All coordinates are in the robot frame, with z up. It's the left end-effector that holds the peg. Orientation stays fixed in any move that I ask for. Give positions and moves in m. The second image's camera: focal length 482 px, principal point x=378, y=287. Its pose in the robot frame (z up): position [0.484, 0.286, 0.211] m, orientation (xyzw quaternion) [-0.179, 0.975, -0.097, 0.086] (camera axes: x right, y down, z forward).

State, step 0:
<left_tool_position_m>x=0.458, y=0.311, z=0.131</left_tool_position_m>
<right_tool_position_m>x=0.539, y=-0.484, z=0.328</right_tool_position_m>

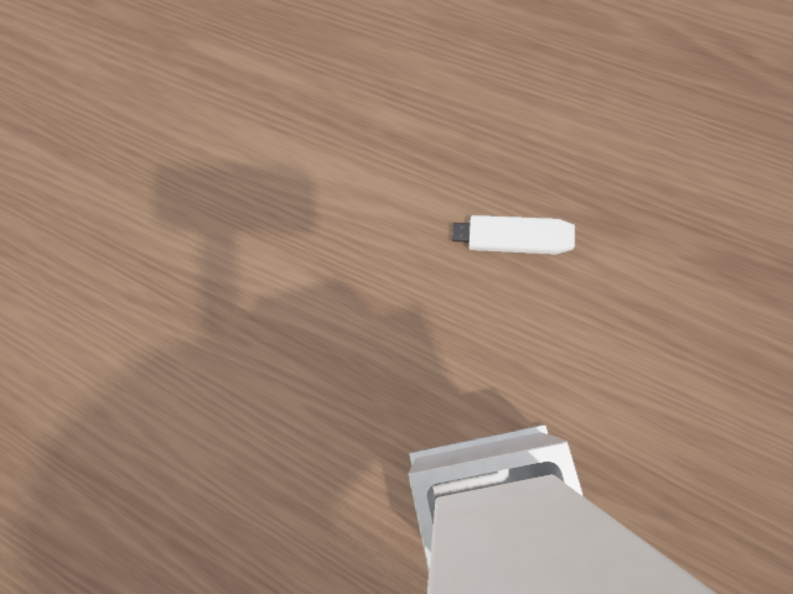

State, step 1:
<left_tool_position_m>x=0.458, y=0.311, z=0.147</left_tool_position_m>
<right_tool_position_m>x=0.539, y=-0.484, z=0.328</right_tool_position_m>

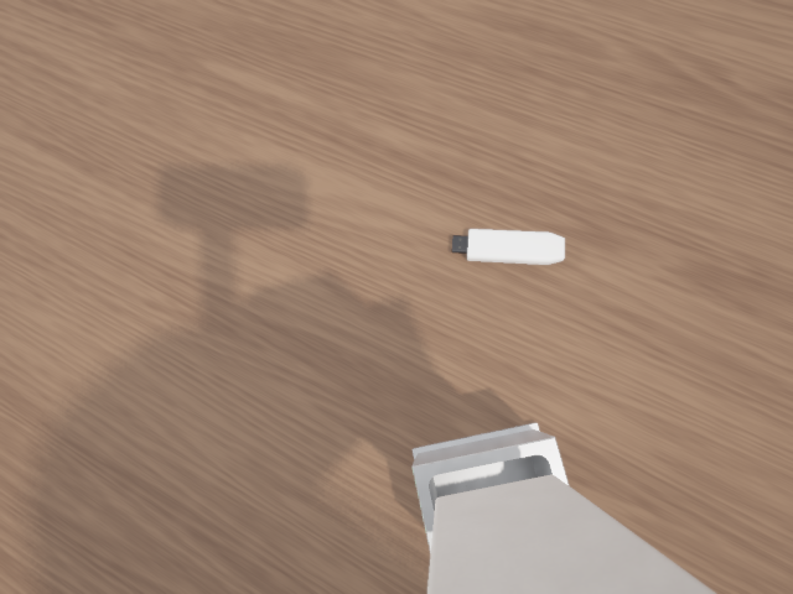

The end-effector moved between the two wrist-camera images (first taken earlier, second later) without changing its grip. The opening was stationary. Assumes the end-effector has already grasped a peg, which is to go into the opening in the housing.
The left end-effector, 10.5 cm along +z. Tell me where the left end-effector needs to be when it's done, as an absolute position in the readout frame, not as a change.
x=0.458, y=0.311, z=0.252
